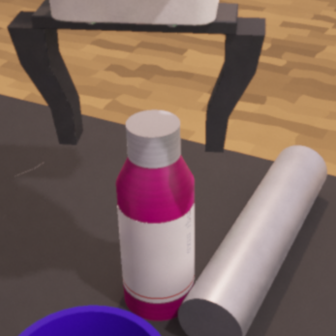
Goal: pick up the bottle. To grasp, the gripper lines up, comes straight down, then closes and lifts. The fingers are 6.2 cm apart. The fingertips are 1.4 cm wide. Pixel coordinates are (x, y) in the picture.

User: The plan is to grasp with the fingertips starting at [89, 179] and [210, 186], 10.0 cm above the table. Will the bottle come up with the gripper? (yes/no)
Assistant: no
